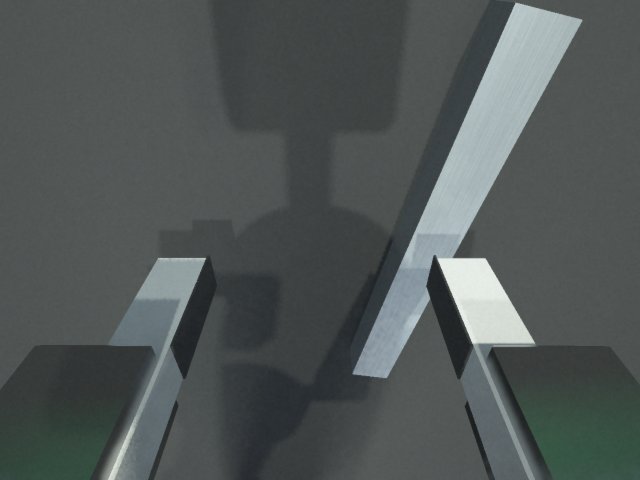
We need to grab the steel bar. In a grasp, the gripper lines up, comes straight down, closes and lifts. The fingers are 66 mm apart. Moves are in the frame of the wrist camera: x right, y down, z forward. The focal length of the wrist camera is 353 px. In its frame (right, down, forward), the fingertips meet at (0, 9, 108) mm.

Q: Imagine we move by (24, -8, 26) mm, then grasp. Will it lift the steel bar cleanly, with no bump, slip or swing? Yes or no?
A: Yes
